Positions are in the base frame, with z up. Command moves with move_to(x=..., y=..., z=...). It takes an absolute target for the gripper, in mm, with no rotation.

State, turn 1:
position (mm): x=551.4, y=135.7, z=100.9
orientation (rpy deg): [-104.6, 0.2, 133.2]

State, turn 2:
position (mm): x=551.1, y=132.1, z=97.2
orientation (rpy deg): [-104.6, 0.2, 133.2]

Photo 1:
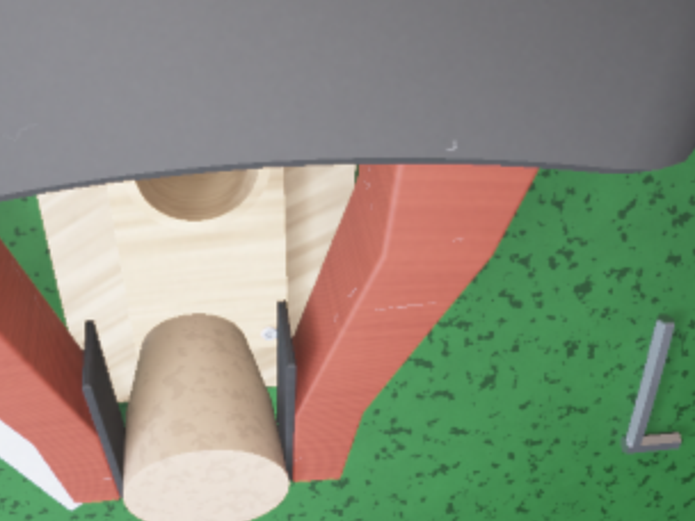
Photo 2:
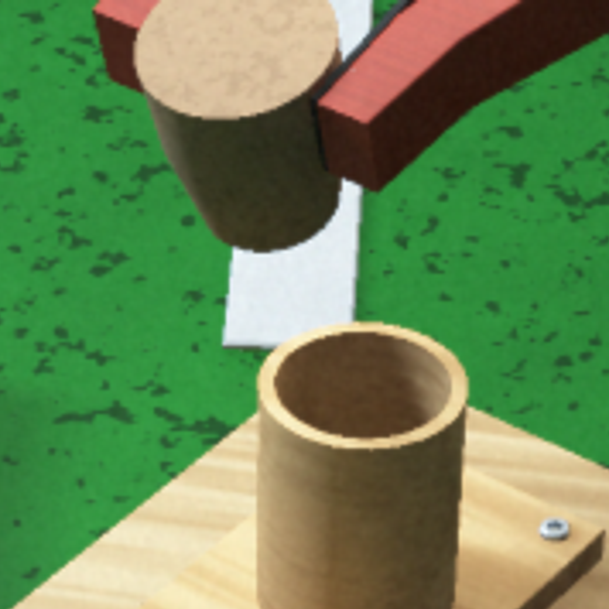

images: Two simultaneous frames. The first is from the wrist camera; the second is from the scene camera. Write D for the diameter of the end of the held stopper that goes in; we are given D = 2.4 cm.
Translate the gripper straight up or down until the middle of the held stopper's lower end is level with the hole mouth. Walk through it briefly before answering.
Now at x=551.1, y=132.1, z=97.2
Move by x=0.0, y=0.0, z=-39.2
x: 551.1 + 0.0 = 551.1
y: 132.1 + 0.0 = 132.1
z: 97.2 - 39.2 = 58.0
Answer: move_to(x=551.1, y=132.1, z=58.0)

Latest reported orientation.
[-104.6, 0.2, 133.2]

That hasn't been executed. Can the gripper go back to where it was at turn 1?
move_to(x=551.4, y=135.7, z=100.9)
